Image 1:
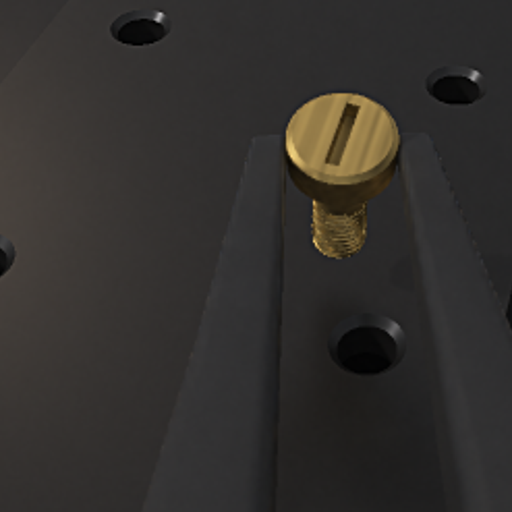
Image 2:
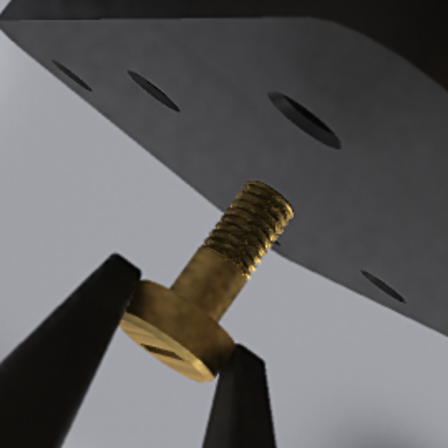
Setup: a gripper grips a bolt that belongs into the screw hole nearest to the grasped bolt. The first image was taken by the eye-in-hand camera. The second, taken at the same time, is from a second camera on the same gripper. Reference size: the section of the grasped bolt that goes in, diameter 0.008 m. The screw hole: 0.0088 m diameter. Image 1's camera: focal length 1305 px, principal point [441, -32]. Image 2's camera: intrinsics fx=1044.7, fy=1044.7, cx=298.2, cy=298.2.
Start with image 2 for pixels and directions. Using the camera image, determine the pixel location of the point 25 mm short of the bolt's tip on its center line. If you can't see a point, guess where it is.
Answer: [163, 348]
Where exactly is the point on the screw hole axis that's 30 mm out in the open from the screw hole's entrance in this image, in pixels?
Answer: [156, 318]
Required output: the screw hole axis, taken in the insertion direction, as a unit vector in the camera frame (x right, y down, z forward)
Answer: [0.59, -0.80, 0.07]
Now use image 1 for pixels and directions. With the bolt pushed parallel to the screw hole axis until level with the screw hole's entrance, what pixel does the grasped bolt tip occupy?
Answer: [338, 275]
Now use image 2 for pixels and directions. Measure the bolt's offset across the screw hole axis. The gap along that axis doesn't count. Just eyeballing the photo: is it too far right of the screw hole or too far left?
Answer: It's too far right.
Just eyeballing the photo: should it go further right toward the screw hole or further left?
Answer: It should go further left.
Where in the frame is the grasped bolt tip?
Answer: [270, 198]
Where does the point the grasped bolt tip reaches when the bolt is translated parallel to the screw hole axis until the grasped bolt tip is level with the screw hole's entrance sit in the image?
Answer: [307, 148]
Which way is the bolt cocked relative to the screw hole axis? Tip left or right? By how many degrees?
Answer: left, 1 deg
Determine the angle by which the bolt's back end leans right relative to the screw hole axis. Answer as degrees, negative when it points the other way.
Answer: 1
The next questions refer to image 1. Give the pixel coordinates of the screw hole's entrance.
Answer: [367, 343]
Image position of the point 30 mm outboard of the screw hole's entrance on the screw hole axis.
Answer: [371, 191]
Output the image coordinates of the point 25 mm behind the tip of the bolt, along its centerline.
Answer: [342, 136]
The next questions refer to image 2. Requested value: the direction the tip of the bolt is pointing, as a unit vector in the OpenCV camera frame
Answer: [0.54, -0.79, 0.28]
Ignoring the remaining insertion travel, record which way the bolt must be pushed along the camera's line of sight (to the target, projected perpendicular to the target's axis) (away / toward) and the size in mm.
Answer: Toward, 13.5 mm
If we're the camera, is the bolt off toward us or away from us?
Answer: away from us
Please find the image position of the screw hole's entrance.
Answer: [304, 120]
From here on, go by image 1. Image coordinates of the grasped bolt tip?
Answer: [339, 236]
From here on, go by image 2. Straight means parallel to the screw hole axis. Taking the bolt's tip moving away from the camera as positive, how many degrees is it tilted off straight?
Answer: 12°
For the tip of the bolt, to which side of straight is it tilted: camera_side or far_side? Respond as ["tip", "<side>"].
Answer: ["tip", "far_side"]
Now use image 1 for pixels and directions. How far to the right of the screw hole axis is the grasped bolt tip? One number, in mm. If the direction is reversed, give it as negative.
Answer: -4.4
